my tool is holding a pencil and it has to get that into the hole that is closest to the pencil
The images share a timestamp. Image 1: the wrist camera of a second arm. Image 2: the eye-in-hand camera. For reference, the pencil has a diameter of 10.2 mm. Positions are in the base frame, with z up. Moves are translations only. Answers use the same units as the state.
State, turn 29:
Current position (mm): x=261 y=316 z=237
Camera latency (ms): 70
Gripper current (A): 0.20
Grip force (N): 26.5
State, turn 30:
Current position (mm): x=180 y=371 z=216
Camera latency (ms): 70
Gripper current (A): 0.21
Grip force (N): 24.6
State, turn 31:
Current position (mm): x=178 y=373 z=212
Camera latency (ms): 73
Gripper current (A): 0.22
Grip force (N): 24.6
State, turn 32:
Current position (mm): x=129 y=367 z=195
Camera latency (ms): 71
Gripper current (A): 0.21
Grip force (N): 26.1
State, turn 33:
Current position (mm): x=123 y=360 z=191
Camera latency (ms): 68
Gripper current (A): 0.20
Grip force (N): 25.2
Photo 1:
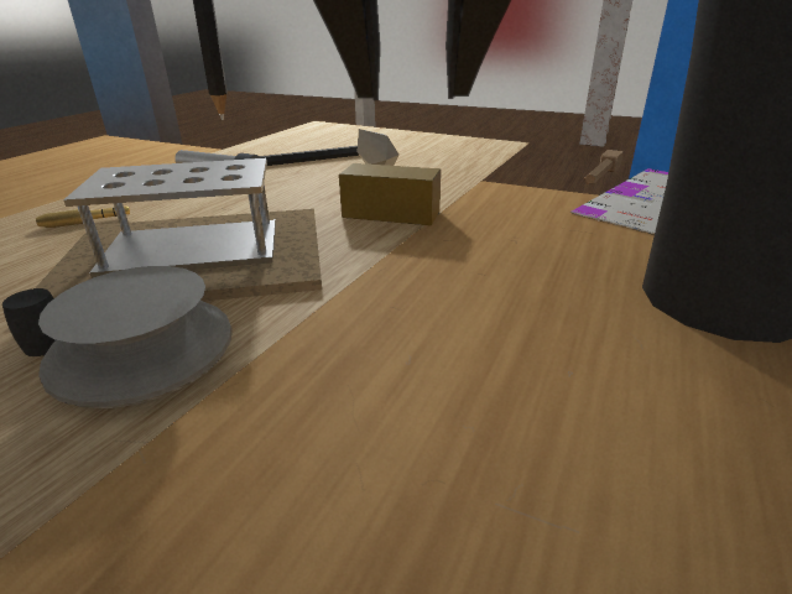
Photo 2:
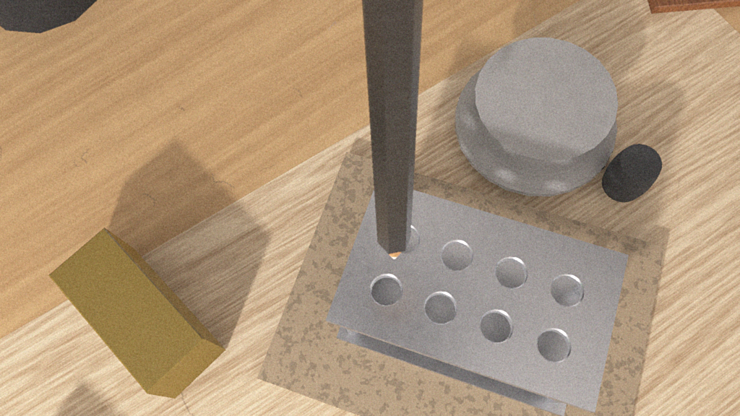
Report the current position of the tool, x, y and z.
x=123 y=360 z=191
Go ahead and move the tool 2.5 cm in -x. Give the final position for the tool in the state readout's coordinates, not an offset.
x=98 y=360 z=191
